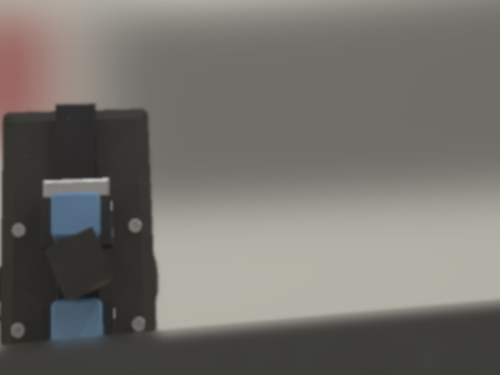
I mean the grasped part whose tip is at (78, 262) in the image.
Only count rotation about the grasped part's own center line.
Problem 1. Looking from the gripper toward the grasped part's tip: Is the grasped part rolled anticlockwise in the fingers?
No
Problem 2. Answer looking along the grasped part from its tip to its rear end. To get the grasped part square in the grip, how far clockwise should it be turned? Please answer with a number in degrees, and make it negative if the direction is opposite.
23
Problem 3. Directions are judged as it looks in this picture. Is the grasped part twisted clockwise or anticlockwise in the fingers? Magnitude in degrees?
23° anticlockwise
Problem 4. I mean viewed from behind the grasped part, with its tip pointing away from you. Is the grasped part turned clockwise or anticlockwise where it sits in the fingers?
Clockwise
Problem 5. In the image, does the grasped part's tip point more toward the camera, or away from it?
Toward
